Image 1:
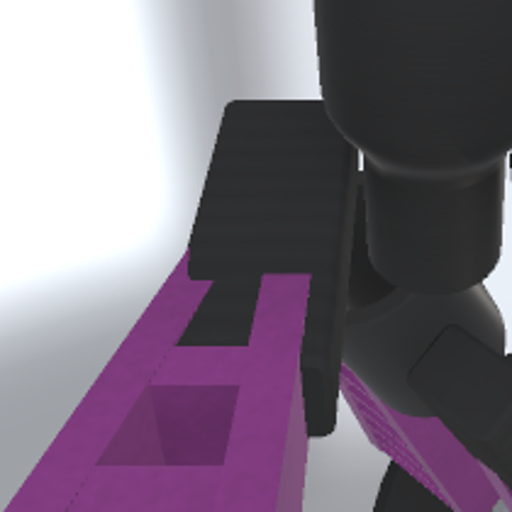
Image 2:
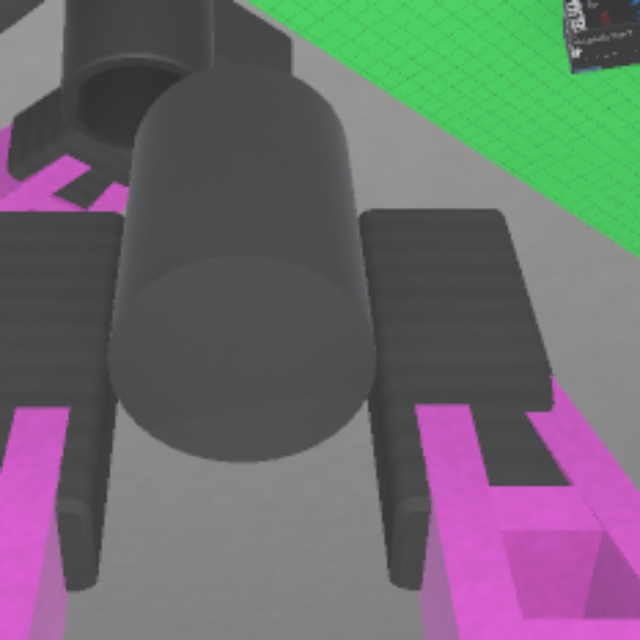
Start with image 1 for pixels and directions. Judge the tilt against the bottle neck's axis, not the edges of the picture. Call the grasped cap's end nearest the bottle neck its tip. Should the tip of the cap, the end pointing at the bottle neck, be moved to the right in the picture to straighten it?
Yes
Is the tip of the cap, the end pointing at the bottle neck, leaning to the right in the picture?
No
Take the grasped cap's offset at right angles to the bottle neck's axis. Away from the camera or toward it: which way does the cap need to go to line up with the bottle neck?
toward
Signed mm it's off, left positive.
7 mm
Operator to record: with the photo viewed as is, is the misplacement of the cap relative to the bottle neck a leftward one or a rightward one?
Leftward
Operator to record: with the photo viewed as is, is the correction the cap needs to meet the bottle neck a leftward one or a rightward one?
Rightward
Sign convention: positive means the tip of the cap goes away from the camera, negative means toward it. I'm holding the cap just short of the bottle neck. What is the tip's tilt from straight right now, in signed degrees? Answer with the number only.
-16
